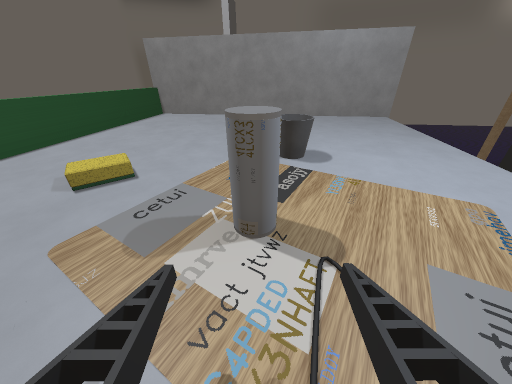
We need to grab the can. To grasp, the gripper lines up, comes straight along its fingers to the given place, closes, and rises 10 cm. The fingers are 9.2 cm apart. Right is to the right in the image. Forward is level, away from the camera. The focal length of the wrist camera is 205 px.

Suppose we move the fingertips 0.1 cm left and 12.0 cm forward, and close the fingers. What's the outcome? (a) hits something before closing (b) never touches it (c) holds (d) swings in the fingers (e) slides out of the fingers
c

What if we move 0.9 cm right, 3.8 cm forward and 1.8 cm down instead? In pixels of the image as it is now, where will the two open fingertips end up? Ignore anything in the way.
(208, 245) and (329, 244)

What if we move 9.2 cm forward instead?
(208, 190) and (306, 190)

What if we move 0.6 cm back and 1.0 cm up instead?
(167, 266) and (349, 265)

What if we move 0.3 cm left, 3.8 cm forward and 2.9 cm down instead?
(195, 256) and (313, 255)

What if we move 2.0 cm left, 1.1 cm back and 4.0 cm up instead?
(98, 227) and (321, 225)

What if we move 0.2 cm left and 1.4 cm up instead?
(165, 252) and (342, 251)
